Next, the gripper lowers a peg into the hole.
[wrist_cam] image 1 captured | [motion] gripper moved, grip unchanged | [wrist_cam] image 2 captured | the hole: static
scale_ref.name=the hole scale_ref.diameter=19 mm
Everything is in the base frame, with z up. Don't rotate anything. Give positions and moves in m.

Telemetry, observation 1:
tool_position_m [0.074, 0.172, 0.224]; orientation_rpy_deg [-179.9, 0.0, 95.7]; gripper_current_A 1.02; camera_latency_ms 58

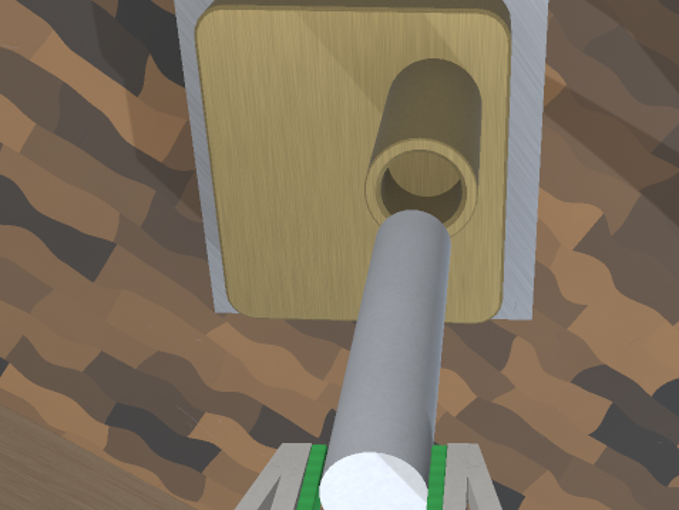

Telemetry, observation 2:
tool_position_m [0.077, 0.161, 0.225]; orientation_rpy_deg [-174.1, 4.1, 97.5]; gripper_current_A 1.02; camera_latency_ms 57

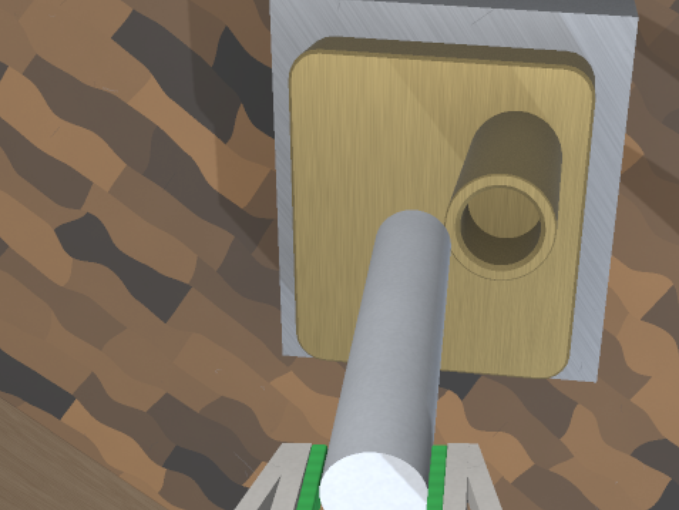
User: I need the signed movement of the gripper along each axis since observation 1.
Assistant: [0.003, -0.011, 0.001]

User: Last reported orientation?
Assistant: [-174.1, 4.1, 97.5]

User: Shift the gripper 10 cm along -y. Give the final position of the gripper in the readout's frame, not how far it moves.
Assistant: [0.077, 0.061, 0.225]
